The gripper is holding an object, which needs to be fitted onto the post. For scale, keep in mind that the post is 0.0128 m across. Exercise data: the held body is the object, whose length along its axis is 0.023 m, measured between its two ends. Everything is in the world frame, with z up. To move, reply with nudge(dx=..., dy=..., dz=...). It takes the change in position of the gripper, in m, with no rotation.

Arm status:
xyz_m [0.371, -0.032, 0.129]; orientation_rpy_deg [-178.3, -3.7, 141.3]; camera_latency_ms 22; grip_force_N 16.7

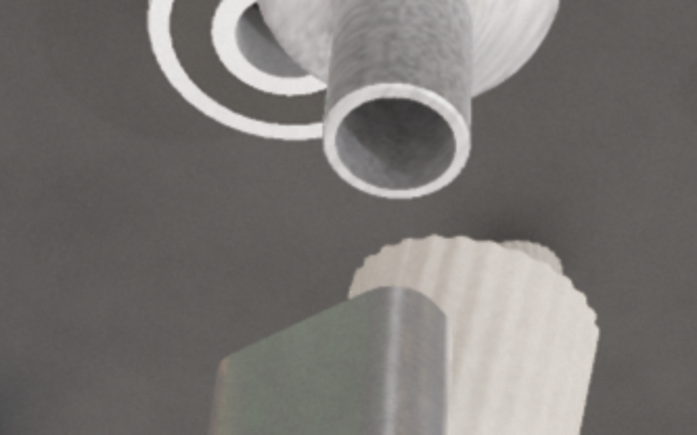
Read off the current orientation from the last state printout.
[-178.3, -3.7, 141.3]
